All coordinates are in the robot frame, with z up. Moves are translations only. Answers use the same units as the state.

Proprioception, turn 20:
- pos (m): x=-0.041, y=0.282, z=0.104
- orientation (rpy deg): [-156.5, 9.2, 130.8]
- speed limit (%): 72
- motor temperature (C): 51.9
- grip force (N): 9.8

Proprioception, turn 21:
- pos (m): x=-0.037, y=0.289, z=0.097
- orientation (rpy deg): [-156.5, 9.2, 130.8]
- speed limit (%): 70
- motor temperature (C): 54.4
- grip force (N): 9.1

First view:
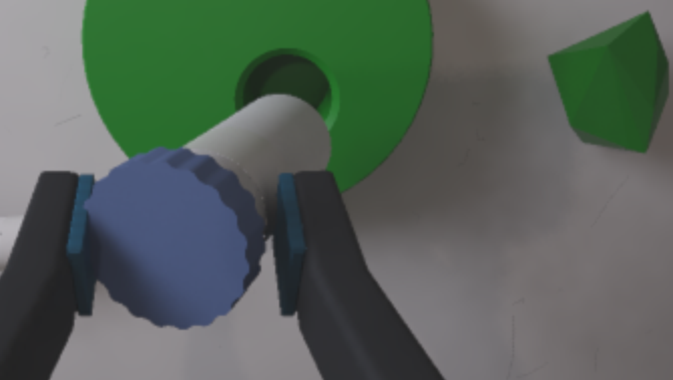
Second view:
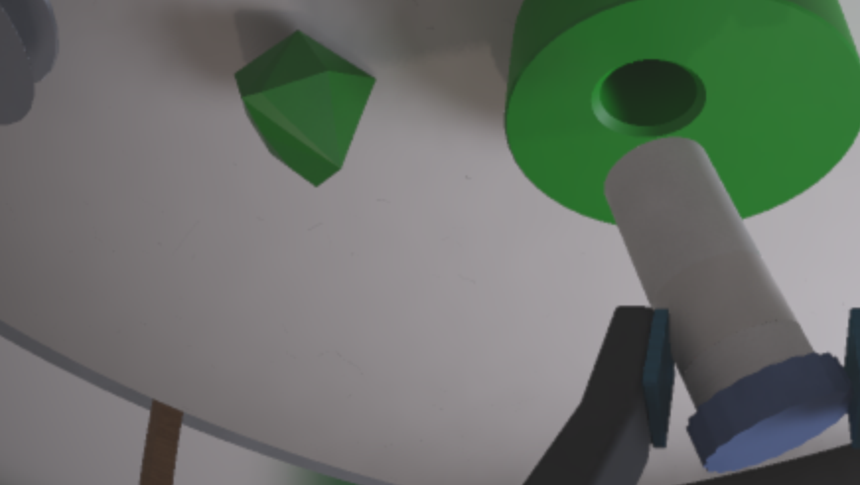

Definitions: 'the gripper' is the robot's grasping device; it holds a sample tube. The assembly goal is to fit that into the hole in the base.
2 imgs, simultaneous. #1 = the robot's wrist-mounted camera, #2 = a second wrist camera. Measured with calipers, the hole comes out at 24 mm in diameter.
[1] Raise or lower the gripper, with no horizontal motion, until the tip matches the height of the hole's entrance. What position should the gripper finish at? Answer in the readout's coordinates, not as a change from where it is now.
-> x=-0.037, y=0.289, z=0.072

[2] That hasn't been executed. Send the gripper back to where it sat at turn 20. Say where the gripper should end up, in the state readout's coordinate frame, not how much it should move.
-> x=-0.041, y=0.282, z=0.104

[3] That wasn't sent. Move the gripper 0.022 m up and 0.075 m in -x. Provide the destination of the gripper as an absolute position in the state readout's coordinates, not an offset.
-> x=-0.112, y=0.289, z=0.119
